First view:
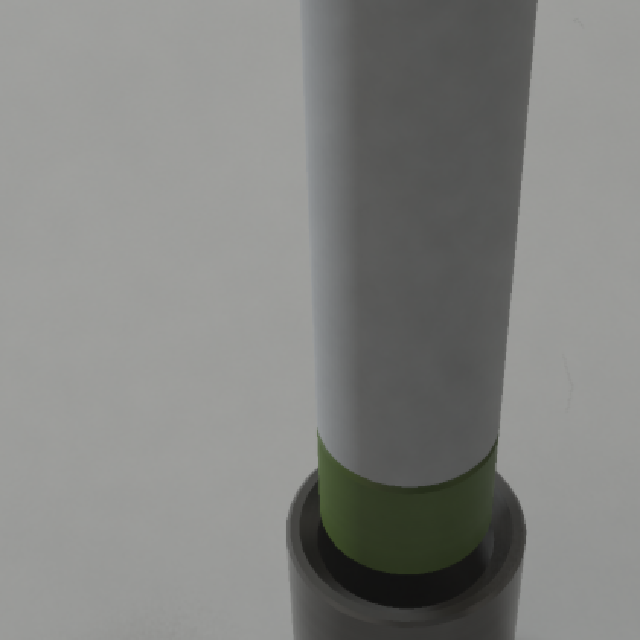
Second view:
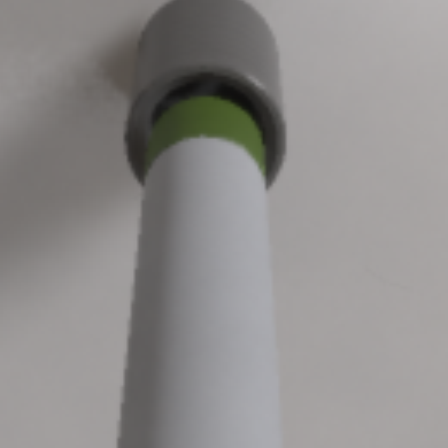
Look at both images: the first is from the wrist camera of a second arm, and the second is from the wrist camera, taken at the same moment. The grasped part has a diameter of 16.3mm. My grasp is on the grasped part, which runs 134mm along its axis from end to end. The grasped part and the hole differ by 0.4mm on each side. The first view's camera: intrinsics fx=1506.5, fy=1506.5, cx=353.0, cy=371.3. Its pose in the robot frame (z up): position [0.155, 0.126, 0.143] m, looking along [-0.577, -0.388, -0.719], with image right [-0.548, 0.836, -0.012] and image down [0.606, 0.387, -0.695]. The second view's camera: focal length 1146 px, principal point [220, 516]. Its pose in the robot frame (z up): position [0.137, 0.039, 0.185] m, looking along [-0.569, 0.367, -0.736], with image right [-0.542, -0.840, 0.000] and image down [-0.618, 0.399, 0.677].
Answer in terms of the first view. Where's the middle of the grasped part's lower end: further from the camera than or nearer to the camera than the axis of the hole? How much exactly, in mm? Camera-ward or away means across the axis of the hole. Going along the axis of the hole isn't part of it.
0.0 mm
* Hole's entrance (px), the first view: [405, 524]
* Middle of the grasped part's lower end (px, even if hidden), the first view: [405, 511]
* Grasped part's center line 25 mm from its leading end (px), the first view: [410, 322]
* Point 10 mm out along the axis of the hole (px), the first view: [407, 456]
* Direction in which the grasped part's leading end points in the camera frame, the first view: [0.01, 0.70, 0.72]
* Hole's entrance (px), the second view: [205, 144]
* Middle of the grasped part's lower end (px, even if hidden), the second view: [205, 150]
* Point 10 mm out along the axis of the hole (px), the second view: [205, 176]
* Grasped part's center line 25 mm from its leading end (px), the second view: [203, 239]
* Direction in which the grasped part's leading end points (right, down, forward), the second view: [0.00, -0.68, 0.73]
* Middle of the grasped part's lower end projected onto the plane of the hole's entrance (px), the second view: [205, 144]
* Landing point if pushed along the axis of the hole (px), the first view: [405, 524]
